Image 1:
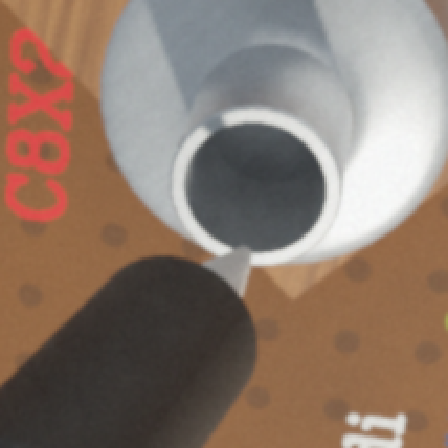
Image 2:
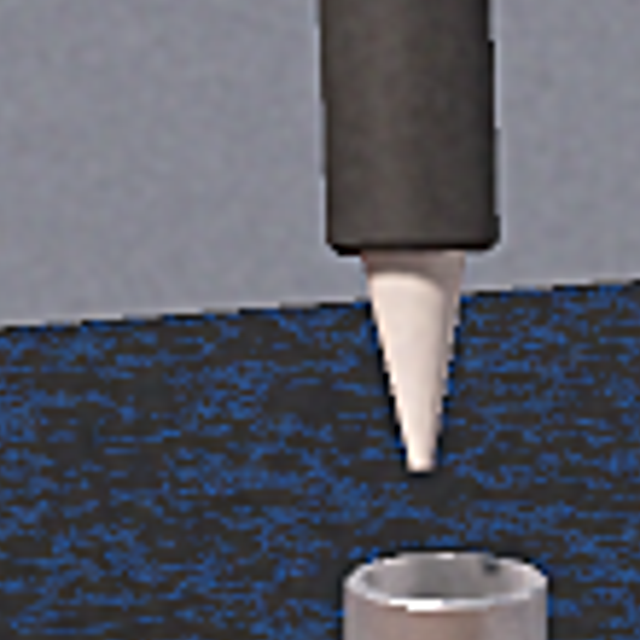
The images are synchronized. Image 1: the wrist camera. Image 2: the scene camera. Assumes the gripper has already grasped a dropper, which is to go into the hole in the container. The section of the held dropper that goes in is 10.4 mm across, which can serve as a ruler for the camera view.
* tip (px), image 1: (243, 255)
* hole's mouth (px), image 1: (255, 189)
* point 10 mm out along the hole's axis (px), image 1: (245, 226)
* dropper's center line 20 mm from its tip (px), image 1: (181, 328)
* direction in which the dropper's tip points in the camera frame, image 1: [0.34, -0.36, 0.87]
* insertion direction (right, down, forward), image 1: [0.14, -0.44, 0.89]
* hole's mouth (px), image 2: (447, 578)
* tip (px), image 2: (421, 467)
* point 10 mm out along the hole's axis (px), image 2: (447, 479)
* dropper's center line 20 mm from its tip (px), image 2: (414, 261)
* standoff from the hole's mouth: 12 mm
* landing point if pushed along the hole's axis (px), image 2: (421, 581)
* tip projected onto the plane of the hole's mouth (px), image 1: (254, 211)

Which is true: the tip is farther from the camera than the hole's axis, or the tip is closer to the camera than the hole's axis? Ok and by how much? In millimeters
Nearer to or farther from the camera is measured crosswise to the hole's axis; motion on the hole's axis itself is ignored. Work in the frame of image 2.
1 mm closer

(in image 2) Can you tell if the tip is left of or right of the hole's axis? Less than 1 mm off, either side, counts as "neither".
left

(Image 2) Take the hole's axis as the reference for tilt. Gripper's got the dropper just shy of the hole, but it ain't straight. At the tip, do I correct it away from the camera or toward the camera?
Away

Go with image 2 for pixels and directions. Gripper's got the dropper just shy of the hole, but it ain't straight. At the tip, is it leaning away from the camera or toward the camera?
Toward
